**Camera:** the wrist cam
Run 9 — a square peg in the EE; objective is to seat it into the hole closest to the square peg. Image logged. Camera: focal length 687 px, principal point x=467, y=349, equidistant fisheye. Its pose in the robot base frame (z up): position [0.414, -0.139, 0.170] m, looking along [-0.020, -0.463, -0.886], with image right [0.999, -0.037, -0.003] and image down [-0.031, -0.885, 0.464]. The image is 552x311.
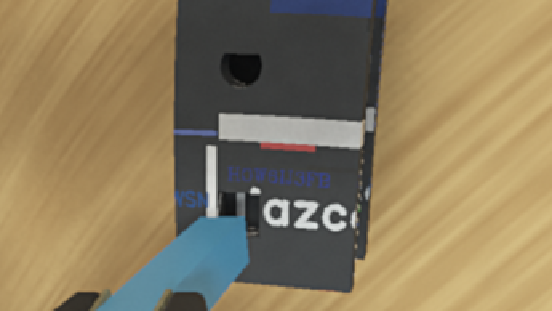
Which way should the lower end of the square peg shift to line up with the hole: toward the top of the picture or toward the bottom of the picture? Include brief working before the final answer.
Leading end at x=224, y=239, hole at x=237, y=214
Gap along the axis ≈ 14.3 mm
Pushed straight in, it lands at x=245, y=219
Its miss has a component of 4.8 px toward the bottom of the picture
Scale that way ≈ 4.31 px/mm
Offset = 4.8 / 4.31 = 1.1 mm
So: Up
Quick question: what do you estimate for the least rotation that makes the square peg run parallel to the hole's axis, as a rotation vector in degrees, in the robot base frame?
[0, 0, 0]
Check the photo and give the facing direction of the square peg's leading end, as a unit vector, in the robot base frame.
[-0.01, 0.00, -1.00]
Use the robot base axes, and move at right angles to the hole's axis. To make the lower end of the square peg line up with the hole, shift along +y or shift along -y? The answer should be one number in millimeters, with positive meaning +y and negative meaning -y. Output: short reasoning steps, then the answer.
Move right ≈ -1.6 mm, along [1.00, -0.04, 0.00]
Move toward the bottom of the picture ≈ -1.1 mm, along [-0.04, -1.00, 0.00]
y: -1.6 × -0.04 + -1.1 × -1.0 = 1.2 mm
So: 1.2
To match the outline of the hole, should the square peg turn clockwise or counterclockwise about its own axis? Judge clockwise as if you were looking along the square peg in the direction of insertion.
Clockwise
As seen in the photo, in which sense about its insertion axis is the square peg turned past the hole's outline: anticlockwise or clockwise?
anticlockwise
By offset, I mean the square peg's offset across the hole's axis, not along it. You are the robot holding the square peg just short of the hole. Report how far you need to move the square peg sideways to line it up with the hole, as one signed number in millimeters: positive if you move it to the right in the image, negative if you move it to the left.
-1.6 mm
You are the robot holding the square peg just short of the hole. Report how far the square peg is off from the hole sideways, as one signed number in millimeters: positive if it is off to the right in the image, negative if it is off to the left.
+1.6 mm
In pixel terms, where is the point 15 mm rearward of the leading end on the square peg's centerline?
x=199, y=265
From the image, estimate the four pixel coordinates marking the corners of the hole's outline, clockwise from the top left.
x=216, y=191, x=258, y=194, x=258, y=237, x=217, y=233
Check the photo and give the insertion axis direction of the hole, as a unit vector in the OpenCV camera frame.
[0.00, -0.46, 0.89]
